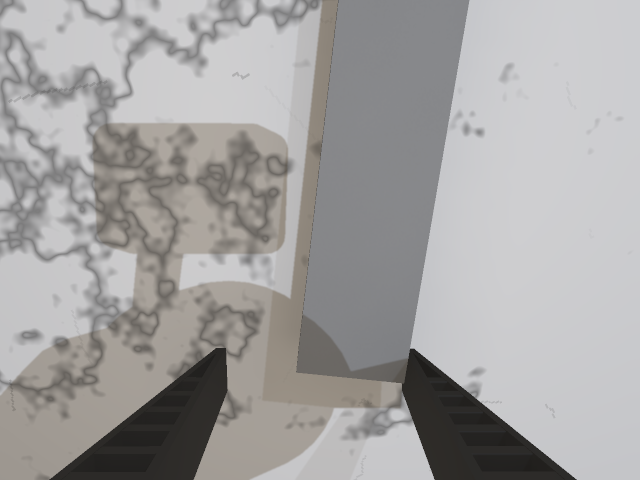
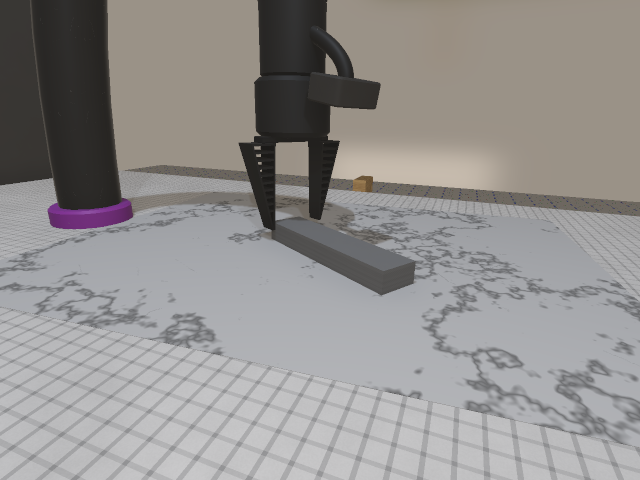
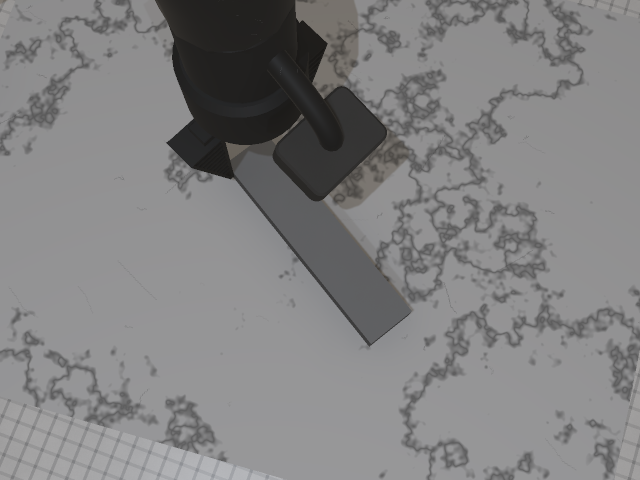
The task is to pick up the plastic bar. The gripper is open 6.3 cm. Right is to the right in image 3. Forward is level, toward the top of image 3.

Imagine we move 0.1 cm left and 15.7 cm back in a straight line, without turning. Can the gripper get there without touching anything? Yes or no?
No
